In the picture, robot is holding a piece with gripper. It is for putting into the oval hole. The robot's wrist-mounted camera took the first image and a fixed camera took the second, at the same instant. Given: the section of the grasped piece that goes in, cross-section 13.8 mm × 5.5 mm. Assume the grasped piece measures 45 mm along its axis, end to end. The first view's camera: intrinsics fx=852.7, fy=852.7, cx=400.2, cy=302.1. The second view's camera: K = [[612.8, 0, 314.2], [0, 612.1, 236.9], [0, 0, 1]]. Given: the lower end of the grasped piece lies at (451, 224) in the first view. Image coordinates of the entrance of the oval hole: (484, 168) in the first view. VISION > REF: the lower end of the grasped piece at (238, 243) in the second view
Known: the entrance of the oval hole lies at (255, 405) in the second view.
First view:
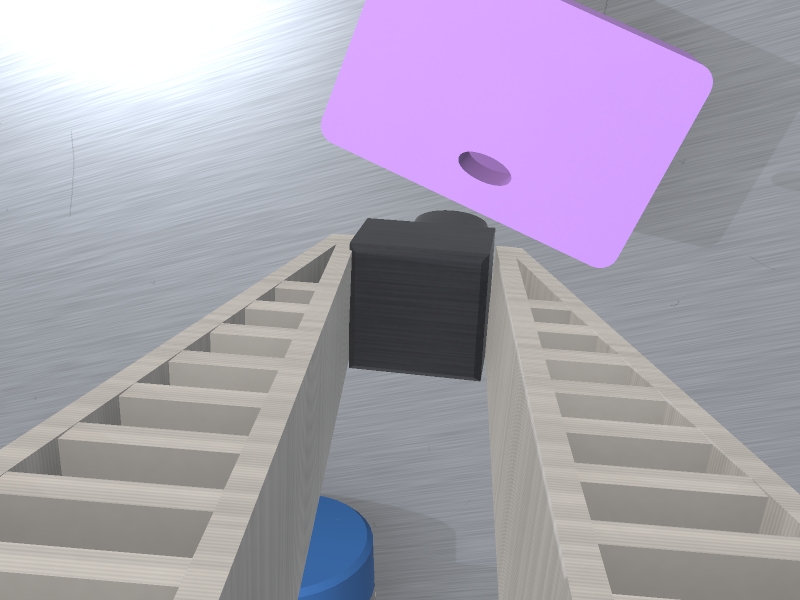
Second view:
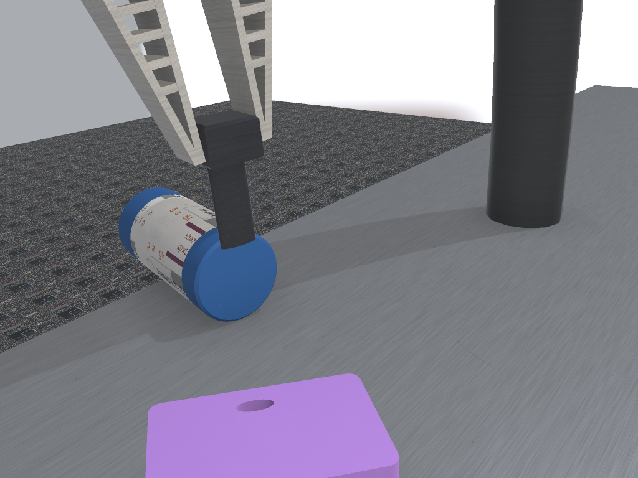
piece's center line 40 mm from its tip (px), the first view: (420, 303)
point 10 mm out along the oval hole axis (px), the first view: (479, 176)
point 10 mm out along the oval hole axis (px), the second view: (253, 384)
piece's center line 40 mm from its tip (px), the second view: (221, 132)
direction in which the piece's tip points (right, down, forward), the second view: [0.10, 0.92, 0.38]
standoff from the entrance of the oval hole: 7.4 cm
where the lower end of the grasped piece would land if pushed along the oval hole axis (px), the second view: (252, 413)
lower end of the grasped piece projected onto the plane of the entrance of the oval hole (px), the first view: (497, 154)
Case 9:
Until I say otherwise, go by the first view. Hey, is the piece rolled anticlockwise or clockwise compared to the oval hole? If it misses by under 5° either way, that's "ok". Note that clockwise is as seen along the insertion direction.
anticlockwise
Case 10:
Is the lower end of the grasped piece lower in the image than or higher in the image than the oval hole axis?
higher
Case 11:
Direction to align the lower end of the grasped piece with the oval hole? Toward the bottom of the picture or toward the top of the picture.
down
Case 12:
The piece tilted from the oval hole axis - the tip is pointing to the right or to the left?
left
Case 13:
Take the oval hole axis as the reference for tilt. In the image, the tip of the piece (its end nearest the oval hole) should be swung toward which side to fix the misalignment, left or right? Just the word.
right
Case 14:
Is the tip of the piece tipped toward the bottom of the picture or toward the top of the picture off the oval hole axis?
up
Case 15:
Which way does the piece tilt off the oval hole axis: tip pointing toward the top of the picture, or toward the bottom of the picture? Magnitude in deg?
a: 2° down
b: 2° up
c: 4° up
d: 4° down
b
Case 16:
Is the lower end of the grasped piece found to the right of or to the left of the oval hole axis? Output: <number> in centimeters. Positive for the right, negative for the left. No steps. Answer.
0.3
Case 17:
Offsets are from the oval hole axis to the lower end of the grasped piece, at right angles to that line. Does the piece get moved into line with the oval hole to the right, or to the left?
left
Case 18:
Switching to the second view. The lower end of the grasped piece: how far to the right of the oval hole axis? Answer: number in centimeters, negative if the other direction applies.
-0.1
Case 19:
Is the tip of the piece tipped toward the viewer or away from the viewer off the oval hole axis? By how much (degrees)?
0°
